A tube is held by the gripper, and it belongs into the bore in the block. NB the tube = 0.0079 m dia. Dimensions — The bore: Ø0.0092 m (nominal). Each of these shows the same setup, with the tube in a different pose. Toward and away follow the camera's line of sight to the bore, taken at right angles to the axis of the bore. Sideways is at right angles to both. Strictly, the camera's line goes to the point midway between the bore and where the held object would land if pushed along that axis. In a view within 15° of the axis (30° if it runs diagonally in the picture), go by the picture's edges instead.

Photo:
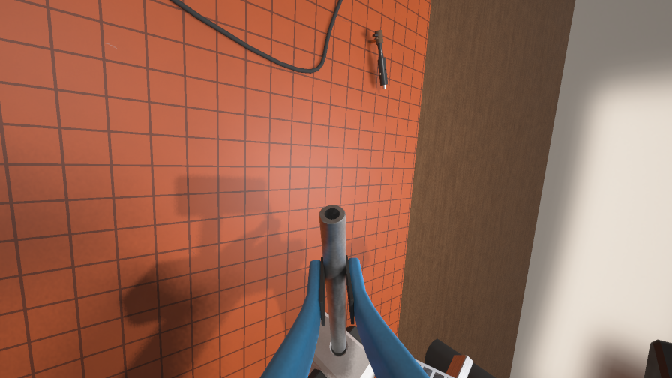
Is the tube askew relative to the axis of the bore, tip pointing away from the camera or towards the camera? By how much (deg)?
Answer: 0°
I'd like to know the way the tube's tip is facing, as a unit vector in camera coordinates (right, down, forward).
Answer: [0.03, 0.77, 0.64]

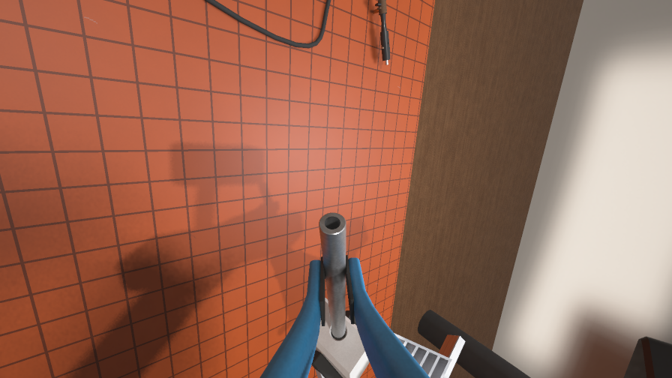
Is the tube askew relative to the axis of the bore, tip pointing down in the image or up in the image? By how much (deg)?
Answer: 0°
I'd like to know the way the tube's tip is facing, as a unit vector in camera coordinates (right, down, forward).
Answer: [0.02, 0.70, 0.72]

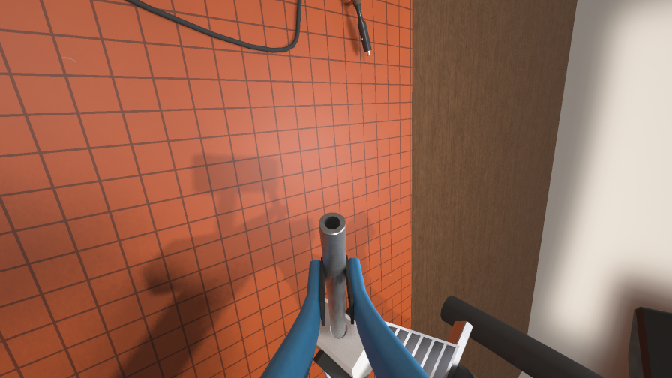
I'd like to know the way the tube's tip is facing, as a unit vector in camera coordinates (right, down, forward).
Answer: [0.02, 0.70, 0.72]

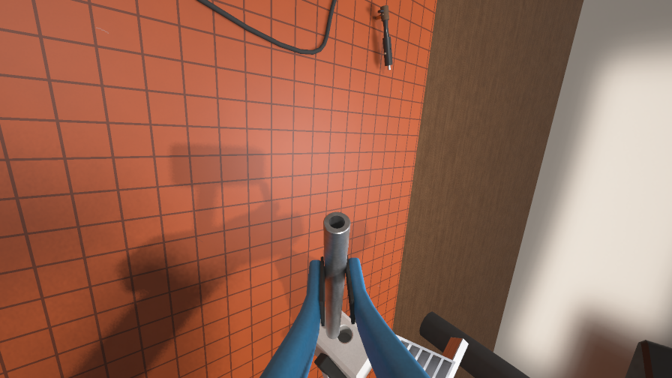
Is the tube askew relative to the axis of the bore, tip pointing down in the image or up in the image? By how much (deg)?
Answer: 0°
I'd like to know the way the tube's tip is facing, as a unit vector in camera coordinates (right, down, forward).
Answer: [-0.02, 0.70, 0.71]

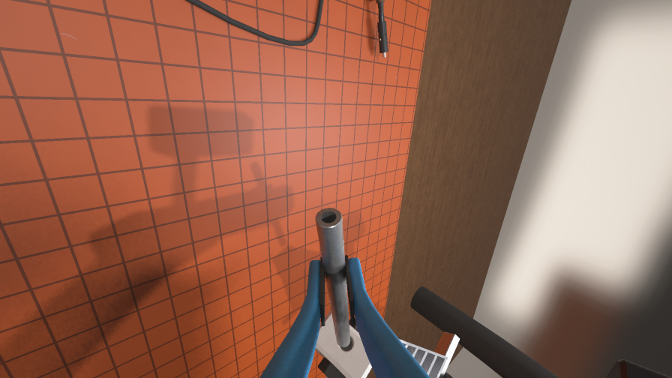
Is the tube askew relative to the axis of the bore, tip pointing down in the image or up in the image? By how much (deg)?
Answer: down, 10°
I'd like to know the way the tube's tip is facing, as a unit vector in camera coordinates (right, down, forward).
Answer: [0.06, 0.74, 0.67]

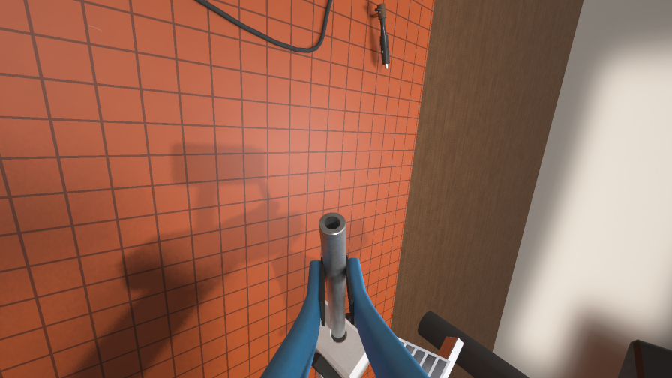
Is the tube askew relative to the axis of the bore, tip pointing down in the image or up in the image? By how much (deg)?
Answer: 0°
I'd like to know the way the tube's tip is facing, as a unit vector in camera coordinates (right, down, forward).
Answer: [0.02, 0.70, 0.72]
